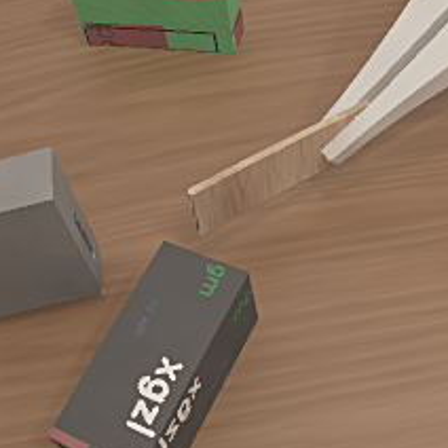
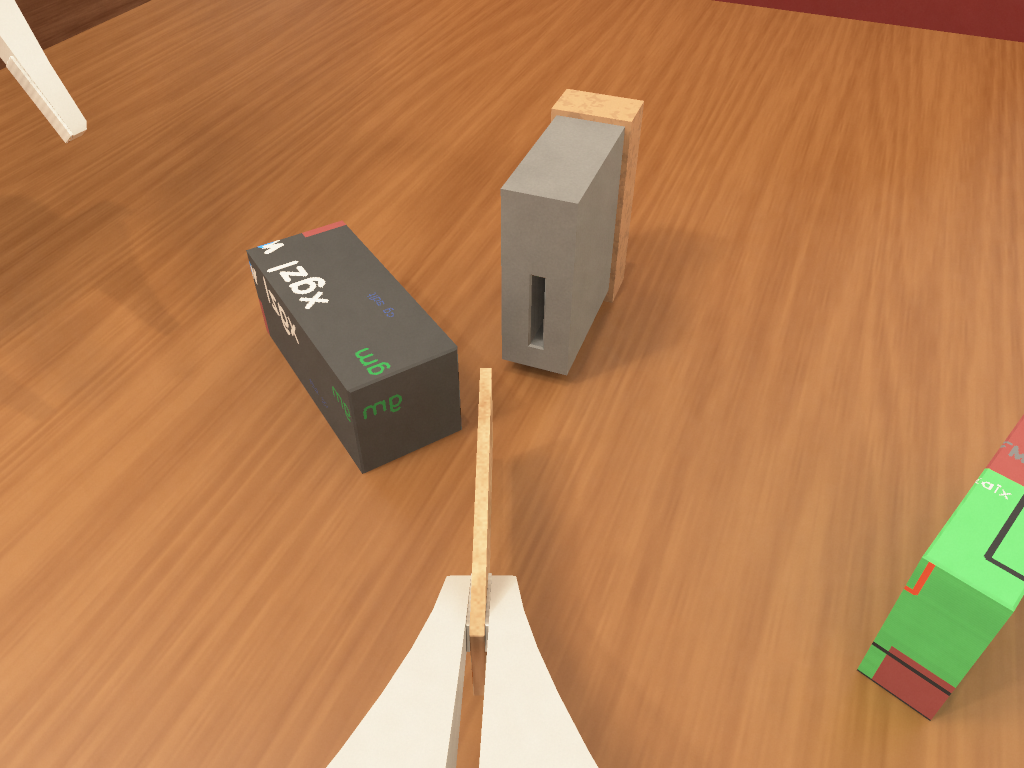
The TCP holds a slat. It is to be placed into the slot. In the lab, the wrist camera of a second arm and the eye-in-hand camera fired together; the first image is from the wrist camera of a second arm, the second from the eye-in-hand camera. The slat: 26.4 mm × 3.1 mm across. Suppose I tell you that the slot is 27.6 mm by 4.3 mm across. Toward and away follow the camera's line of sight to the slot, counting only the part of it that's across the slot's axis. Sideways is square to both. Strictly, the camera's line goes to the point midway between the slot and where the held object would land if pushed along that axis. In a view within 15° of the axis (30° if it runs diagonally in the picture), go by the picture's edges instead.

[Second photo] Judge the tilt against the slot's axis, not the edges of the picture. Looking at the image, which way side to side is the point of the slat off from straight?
Left

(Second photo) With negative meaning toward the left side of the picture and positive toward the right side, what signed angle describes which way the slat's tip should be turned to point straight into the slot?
+19°

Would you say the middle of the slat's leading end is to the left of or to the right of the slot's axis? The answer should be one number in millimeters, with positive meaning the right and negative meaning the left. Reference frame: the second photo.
0.2

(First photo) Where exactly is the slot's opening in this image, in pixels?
[85, 237]

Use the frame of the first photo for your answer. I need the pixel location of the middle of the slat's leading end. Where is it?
[194, 213]

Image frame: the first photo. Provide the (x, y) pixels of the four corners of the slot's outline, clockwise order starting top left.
[74, 212], [94, 251], [95, 260], [75, 221]

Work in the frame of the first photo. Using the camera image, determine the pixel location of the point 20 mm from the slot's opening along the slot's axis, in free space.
[135, 225]

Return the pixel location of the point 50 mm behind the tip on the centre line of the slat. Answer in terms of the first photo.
[306, 154]

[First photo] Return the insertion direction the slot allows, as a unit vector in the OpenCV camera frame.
[-0.98, 0.21, -0.06]

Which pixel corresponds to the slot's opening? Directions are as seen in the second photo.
[536, 313]

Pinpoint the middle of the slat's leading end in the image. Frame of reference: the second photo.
[486, 402]

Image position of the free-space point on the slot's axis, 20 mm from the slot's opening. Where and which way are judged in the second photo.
[514, 351]

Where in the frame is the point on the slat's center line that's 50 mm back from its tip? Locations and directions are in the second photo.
[482, 550]

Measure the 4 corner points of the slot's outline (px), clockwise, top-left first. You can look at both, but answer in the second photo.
[531, 276], [544, 279], [542, 348], [529, 345]

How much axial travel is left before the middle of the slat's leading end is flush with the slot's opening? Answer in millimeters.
42.6 mm

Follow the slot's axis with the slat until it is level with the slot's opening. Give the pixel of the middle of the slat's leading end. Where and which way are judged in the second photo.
[536, 314]

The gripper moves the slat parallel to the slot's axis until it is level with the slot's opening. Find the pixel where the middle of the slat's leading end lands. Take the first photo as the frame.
[85, 237]
